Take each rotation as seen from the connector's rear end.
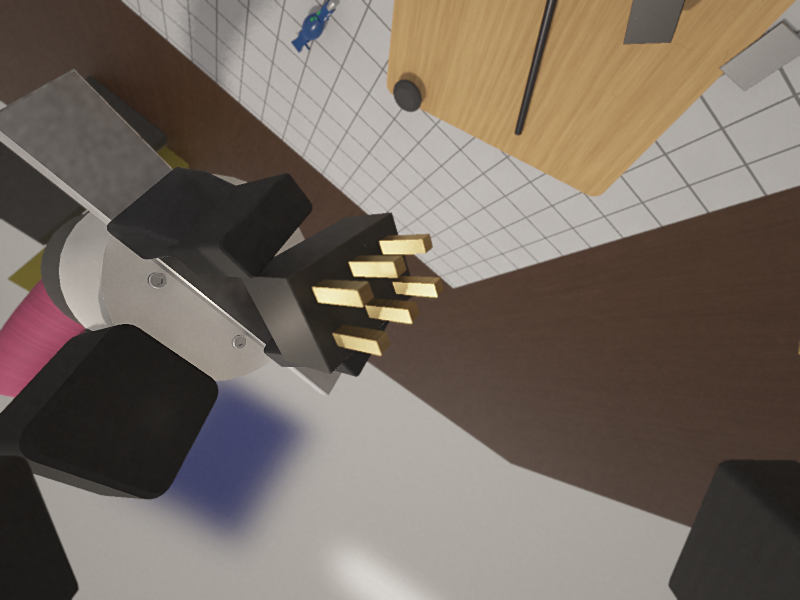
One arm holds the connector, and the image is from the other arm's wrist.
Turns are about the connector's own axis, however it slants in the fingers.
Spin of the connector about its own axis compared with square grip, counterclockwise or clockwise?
counterclockwise
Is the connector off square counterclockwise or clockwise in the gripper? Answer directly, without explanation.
counterclockwise
